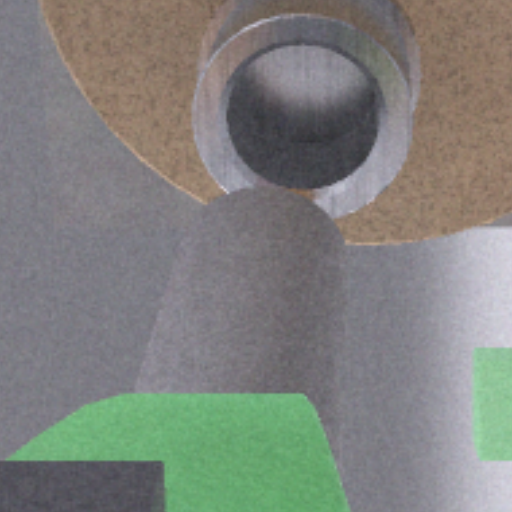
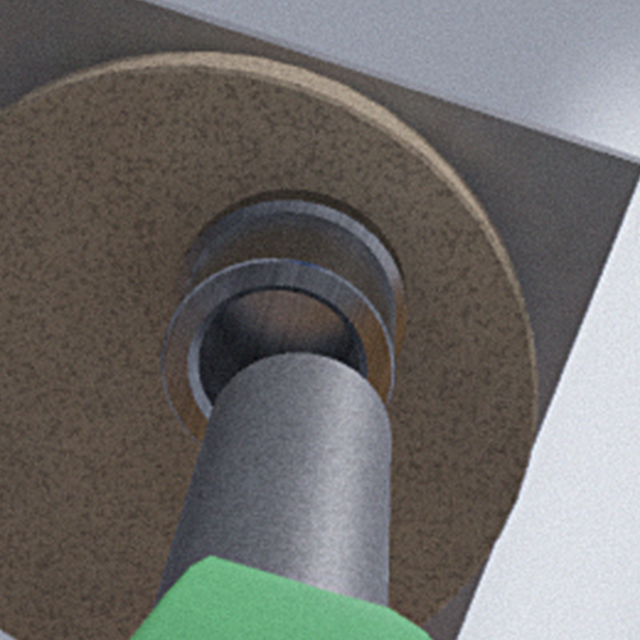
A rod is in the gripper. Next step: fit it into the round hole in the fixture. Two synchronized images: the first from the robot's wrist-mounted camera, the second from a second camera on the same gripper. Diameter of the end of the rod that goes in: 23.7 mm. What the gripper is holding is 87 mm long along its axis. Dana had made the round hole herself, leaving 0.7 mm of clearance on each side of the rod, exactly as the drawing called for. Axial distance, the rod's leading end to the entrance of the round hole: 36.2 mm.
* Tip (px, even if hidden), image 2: [300, 431]
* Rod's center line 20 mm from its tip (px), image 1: [253, 326]
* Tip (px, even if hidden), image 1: [264, 259]
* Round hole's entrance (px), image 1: [302, 121]
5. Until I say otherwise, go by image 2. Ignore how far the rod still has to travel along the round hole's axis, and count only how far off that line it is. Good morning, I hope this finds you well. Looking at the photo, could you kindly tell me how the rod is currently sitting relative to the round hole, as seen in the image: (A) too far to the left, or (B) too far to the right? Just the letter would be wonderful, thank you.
B
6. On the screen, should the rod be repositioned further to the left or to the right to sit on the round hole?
It should be repositioned further to the left.
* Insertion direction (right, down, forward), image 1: [0.00, -0.32, 0.95]
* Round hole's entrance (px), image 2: [277, 369]
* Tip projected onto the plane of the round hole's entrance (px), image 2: [315, 331]
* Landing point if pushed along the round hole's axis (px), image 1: [281, 166]
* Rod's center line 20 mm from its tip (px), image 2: [289, 503]
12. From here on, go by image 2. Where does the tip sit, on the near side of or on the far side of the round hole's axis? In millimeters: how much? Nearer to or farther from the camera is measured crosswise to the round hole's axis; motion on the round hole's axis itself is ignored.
7 mm to the near side
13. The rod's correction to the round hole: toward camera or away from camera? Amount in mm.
Away from camera, 7 mm.
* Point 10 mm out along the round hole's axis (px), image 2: [272, 395]
